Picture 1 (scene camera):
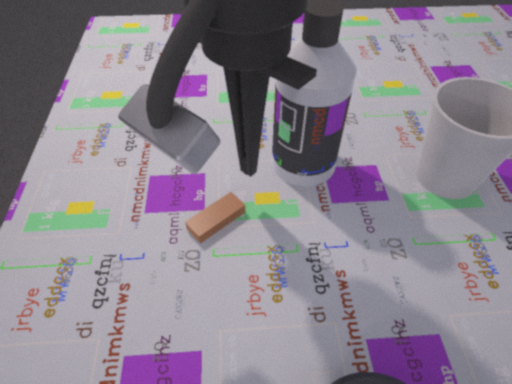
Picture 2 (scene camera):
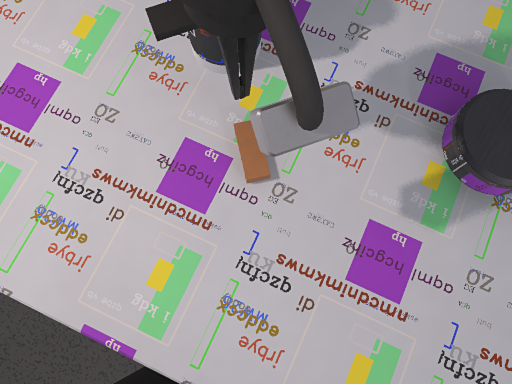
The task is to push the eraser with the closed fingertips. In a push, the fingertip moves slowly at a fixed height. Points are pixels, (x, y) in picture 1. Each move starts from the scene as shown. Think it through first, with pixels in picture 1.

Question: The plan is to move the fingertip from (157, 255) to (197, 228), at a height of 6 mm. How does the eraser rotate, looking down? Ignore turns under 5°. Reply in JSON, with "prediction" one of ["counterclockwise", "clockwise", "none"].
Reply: Center of mass: (216, 216)
The line of the push goes through the center of mass.
That leaves almost no lever to turn it.
Answer: {"prediction": "none"}

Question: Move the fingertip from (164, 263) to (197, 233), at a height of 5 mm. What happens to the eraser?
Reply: Center of mass: (216, 216)
The line of the push goes through the center of mass.
That leaves almost no lever to turn it.
Answer: It slides along with almost no turn.

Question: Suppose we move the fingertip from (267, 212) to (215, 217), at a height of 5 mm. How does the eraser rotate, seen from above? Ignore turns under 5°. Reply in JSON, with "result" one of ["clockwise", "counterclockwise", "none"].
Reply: Center of mass: (216, 216)
The line of the push goes through the center of mass.
The fingertip meets that side 55° from head-on, so it slides along it, and the force ends up right of the center of mass.
That turns it counterclockwise.
Answer: {"result": "counterclockwise"}
